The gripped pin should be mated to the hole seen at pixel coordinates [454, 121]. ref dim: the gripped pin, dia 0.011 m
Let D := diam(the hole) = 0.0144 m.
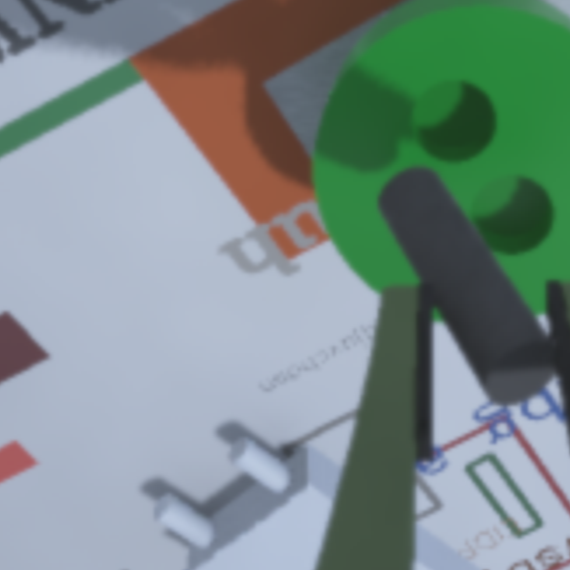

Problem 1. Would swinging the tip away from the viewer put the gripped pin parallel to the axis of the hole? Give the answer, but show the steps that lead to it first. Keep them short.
Tip at (410, 194)
30 mm back along its center line: (494, 328)
If it were straight, that would be at (404, 278)
The difference has a component of 63.4 px away from the viewer
At about 7.08 px/mm, that's 63.4 / 7.08 = 9.0 mm
Its back end leans asin(9.0 / 30) = 17° that way, so its tip points toward the viewer
Answer: Yes

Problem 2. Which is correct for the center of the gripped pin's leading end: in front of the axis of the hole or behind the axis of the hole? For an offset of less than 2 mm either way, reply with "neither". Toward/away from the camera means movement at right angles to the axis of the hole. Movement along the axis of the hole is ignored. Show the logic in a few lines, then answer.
Tip at (410, 194), hole at (454, 121)
Gap along the axis ≈ 11.8 mm
Pushed straight in, it lands at (411, 169)
Its miss has a component of 48.3 px away from the viewer
Scale that way ≈ 5.7 px/mm
Offset = 48.3 / 5.7 = 8.5 mm
Answer: Behind

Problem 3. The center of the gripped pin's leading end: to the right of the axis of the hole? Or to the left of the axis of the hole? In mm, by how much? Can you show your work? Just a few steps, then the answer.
Tip at (410, 194), hole at (454, 121)
Gap along the axis ≈ 11.8 mm
Pushed straight in, it lands at (411, 169)
Its miss has a component of 42.2 px to the left
Scale that way ≈ 5.93 px/mm
Offset = 42.2 / 5.93 = 7.1 mm
Answer: 7.1 mm left

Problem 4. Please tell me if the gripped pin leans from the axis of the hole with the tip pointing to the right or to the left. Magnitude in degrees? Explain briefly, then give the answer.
Tip at (410, 194)
30 mm back along its center line: (494, 328)
If it were straight, that would be at (404, 278)
The difference has a component of 90.5 px to the right
At about 7.59 px/mm, that's 90.5 / 7.59 = 11.9 mm
Its back end leans asin(11.9 / 30) = 23° that way, so its tip points to the left
Answer: 23° left

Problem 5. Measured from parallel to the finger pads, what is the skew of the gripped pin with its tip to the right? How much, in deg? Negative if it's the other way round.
-23

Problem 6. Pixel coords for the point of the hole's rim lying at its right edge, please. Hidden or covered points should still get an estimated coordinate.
(496, 121)

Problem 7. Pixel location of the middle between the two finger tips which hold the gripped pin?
(489, 298)

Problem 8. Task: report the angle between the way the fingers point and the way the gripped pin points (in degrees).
26

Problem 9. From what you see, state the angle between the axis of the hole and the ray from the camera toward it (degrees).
17
